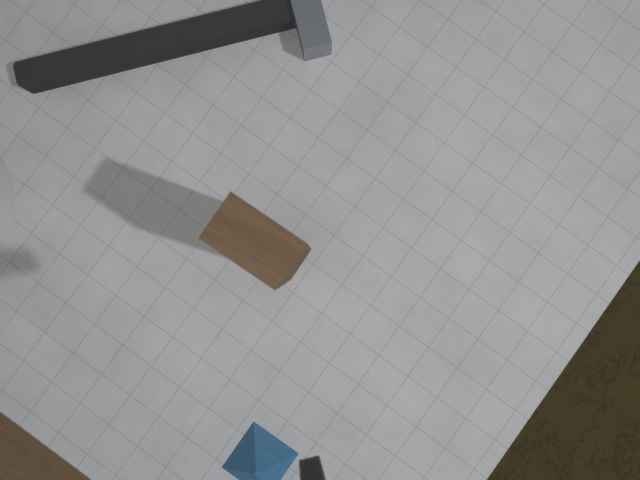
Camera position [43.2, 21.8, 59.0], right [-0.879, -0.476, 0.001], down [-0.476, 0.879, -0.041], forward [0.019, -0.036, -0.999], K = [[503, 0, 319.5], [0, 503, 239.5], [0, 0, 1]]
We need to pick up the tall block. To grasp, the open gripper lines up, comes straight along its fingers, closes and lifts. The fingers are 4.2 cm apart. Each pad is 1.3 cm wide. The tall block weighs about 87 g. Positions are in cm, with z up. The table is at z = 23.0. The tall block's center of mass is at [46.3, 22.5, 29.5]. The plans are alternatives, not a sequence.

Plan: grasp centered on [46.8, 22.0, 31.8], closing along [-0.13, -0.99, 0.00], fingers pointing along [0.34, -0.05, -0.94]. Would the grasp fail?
No.

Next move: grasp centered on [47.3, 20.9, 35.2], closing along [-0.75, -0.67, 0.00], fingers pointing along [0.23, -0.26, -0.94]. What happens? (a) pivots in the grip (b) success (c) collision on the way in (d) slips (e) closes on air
c

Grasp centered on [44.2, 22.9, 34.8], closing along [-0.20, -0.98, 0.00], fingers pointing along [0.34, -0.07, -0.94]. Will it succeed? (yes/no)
yes

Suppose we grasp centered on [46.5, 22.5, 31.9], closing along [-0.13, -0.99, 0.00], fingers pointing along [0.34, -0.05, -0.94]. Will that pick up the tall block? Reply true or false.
true

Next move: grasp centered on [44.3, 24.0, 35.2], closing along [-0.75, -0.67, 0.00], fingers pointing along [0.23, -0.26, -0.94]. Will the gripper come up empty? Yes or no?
Yes

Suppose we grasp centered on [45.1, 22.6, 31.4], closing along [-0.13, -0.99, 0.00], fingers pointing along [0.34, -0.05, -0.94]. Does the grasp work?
Yes

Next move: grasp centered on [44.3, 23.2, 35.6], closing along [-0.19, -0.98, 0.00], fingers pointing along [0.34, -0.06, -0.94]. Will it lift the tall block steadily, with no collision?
Yes

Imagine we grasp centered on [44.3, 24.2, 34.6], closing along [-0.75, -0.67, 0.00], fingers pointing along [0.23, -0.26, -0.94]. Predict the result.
A finger catches its edge, and pushes it aside.

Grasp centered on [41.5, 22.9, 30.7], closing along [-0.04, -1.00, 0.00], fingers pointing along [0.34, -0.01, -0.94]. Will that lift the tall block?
No

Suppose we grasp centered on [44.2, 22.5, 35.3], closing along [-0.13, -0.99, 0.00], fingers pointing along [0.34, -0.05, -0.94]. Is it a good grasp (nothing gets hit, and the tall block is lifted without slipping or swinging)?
Yes
